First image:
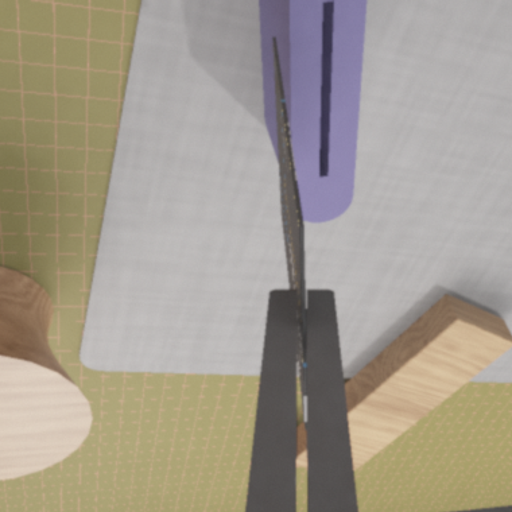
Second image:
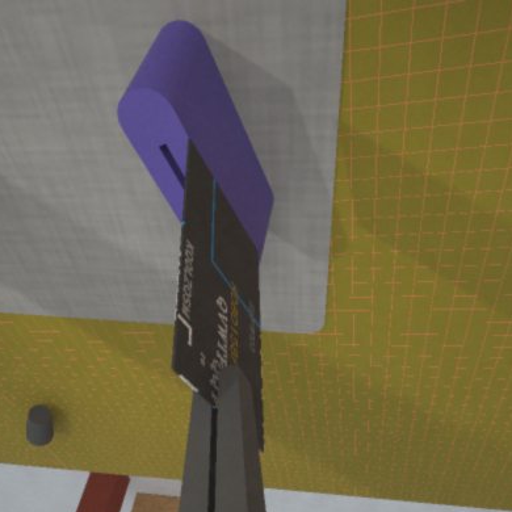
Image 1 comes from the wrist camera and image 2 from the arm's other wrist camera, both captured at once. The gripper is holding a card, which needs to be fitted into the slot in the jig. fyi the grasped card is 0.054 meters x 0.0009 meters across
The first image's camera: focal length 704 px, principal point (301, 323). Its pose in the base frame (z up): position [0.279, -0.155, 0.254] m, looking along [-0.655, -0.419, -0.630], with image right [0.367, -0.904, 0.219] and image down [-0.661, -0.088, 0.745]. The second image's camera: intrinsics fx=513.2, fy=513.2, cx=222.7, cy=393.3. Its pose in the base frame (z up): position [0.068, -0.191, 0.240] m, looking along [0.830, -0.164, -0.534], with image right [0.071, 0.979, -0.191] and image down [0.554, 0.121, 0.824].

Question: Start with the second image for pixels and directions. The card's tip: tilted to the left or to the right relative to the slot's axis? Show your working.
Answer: Tip at (227, 201)
50 mm back along its center line: (225, 312)
If it were straight, that would be at (196, 304)
The difference has a component of 30.9 px to the right
At about 3.28 px/mm, that's 30.9 / 3.28 = 9.4 mm
Its tail end leans asin(9.4 / 50) = 11° that way, so its tip points to the left
Answer: left

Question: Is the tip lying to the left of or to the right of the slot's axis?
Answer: right

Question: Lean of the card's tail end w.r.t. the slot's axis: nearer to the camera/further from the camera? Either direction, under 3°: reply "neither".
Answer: neither

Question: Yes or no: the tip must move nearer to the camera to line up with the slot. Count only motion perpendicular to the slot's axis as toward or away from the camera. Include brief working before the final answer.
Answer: The second image: tip at (227, 201), slot at (200, 211)
The first image: tip at (278, 132), slot at (325, 98)
Let g be the gap along the axis, d the offset away from the second image's camera, and s the offset to the right in the second image
s ≈ 8.3 mm
In the second image it looks -6.4 mm out along the axis: 0.64 g + 0.77 d - 0.02 s = -6.4
In the first image it looks 2.7 mm out along the axis: 0.57 g - 0.36 d - 0.74 s = 2.7
Solving: g = 6.8 mm, d = -13.8 mm
Answer: no
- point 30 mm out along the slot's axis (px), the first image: (353, 160)
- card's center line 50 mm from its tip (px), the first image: (291, 234)
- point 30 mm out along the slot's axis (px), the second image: (181, 265)
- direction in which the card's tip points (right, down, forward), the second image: [0.01, -0.87, 0.49]
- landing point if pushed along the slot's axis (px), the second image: (230, 189)
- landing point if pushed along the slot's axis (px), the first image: (273, 119)
